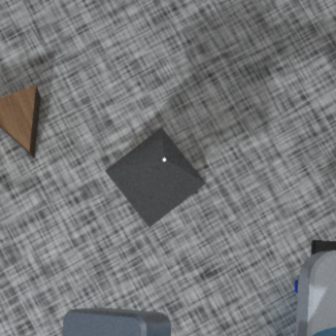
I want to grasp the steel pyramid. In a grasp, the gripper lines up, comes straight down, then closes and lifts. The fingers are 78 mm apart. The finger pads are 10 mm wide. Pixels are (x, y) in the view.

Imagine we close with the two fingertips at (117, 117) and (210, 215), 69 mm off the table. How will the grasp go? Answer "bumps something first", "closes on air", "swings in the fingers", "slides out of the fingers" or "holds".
holds
